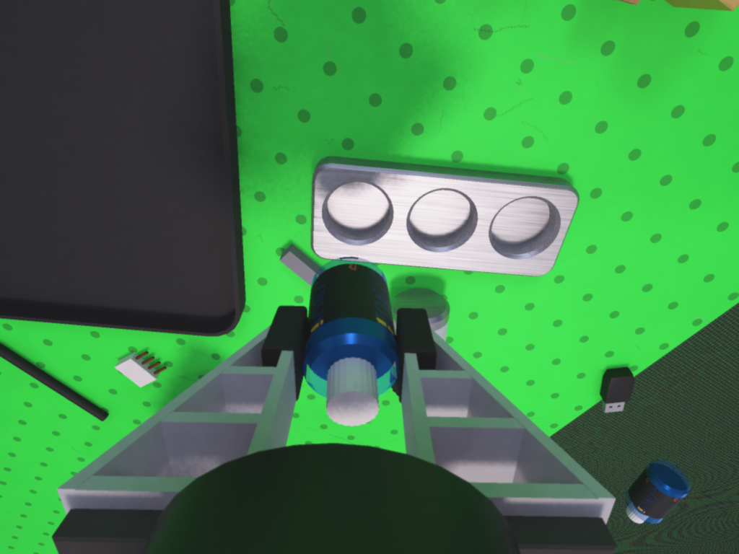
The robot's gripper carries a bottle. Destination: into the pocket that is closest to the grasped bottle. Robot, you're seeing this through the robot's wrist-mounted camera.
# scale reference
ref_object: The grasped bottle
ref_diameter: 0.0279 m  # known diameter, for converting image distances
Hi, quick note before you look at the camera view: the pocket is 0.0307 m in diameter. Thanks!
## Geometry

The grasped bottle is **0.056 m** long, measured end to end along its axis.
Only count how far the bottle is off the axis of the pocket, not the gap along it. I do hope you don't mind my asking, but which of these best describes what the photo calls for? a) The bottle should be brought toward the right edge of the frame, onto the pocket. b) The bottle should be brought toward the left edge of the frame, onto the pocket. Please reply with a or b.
a
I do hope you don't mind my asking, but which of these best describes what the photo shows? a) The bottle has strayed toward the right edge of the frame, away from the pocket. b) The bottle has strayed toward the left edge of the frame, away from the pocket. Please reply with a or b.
b
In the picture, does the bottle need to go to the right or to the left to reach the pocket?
It needs to go to the right.
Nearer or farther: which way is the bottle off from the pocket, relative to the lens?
Farther
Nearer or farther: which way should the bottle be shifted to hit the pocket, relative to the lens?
Nearer
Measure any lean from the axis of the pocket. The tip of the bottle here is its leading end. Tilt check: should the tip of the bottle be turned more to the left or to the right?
right
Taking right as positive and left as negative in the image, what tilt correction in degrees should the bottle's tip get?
3°
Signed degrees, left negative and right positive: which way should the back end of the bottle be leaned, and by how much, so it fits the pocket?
-3°
